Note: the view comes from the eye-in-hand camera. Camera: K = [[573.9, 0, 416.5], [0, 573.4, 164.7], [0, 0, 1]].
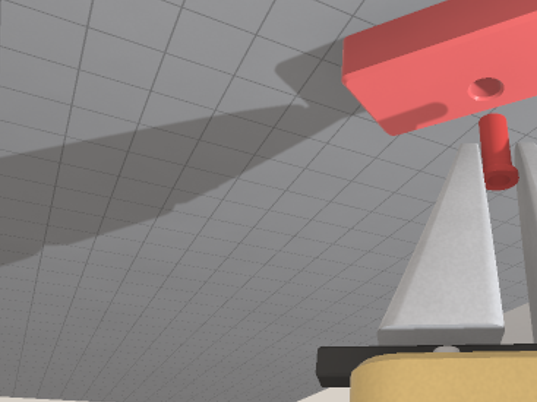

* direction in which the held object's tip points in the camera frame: [-0.02, -0.85, 0.53]
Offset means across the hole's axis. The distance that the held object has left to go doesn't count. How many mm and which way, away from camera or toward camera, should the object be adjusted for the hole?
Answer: 1.4 mm toward the camera.
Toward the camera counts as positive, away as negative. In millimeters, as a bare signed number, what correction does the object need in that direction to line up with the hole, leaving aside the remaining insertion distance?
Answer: 1.4
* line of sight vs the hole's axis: 52°
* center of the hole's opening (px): (486, 89)
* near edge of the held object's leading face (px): (491, 113)
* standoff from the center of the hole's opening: 10.5 mm
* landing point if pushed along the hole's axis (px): (488, 92)
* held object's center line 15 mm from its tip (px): (497, 167)
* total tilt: 1°
